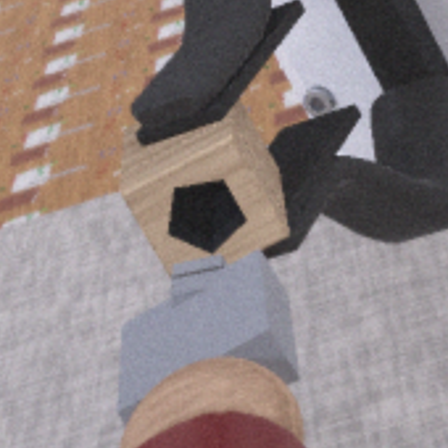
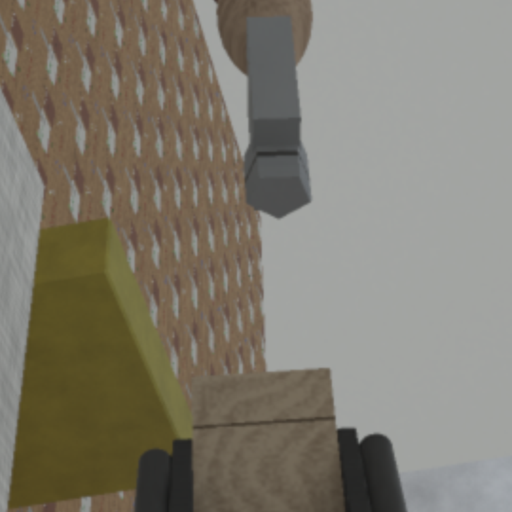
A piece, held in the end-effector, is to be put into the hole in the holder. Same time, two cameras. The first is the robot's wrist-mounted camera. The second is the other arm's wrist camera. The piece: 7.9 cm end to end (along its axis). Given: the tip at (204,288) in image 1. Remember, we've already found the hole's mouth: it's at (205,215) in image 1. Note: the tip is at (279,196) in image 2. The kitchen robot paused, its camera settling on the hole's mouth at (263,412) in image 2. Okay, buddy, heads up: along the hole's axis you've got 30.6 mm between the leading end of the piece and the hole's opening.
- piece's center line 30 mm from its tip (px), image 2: (266,38)
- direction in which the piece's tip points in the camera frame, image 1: [-0.08, -0.33, 0.94]
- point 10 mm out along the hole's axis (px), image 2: (258,338)
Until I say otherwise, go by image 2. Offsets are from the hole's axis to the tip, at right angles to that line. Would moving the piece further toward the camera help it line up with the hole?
No
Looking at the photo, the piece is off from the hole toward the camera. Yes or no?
Yes
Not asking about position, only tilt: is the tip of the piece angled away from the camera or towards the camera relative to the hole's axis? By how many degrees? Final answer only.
0°
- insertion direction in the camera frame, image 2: [0.07, 0.68, -0.73]
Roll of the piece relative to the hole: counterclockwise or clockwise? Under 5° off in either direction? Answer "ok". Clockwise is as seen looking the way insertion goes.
ok
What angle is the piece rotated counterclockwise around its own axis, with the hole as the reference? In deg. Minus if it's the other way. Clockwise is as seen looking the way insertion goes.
+2
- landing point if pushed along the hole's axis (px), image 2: (296,403)
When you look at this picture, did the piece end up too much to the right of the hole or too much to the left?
right
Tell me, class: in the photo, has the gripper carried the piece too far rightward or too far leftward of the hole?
It has carried it too far rightward.
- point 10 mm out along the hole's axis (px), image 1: (206,247)
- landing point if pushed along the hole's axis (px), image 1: (200,185)
